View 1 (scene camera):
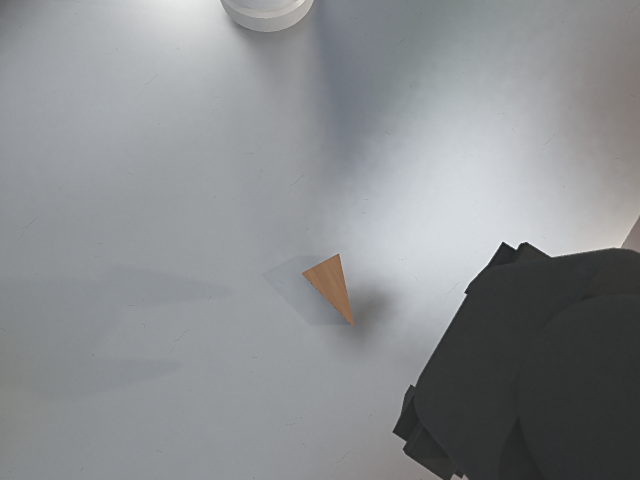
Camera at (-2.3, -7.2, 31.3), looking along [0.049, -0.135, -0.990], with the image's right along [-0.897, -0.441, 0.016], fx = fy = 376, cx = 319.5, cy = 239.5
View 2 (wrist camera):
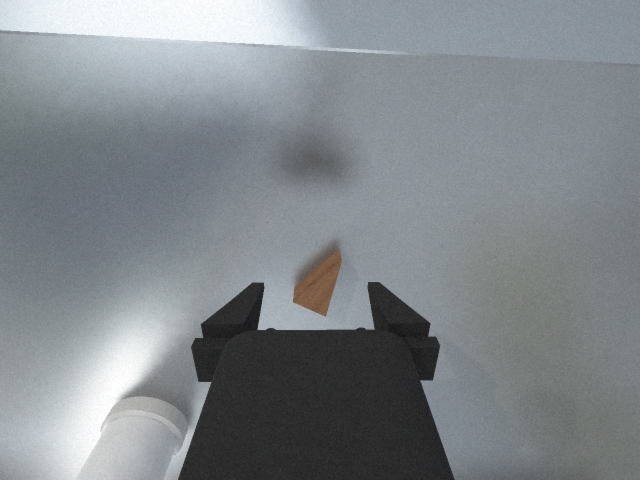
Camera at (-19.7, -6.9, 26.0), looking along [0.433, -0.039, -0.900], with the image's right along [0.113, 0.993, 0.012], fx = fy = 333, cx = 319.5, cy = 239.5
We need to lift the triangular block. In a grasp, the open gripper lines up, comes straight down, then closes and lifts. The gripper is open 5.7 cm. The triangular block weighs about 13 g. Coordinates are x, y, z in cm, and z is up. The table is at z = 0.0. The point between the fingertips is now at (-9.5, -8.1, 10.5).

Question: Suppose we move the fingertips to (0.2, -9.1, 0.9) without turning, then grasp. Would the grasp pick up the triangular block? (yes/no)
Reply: no

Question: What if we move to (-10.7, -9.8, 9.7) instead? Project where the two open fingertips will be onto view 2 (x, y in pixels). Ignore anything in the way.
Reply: (230, 263) and (333, 263)

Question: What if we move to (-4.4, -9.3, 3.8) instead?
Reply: (271, 293) and (343, 292)

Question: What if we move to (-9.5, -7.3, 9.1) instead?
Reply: (279, 270) and (376, 270)

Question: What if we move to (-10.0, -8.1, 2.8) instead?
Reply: (277, 223) and (353, 223)

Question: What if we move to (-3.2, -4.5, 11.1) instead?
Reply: (339, 369) and (432, 369)

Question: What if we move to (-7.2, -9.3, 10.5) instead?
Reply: (250, 320) and (348, 320)

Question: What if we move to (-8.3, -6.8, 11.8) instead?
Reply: (289, 316) and (396, 315)

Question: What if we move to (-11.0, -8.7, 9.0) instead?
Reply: (252, 250) and (351, 250)
